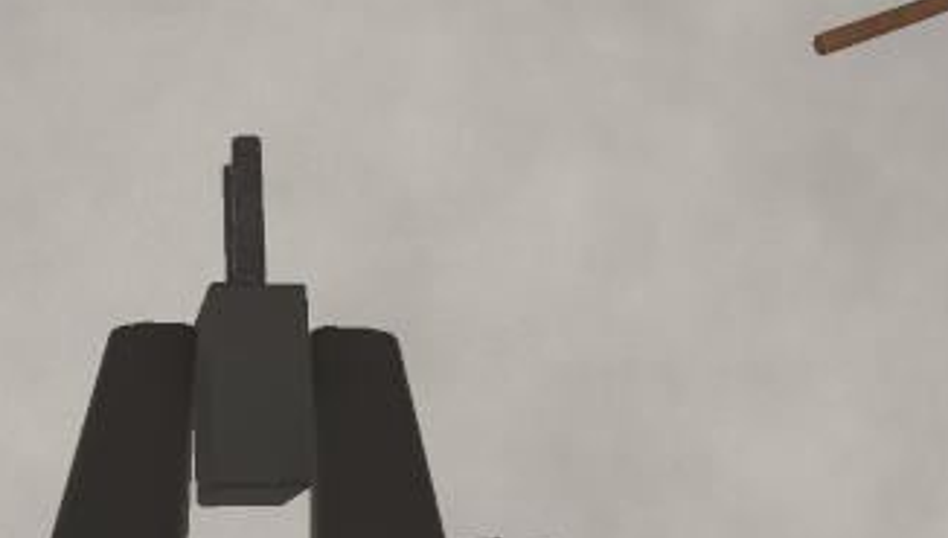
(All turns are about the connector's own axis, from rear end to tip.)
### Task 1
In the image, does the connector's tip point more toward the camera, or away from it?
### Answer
away
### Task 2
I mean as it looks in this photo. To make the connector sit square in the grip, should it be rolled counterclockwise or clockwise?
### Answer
counterclockwise
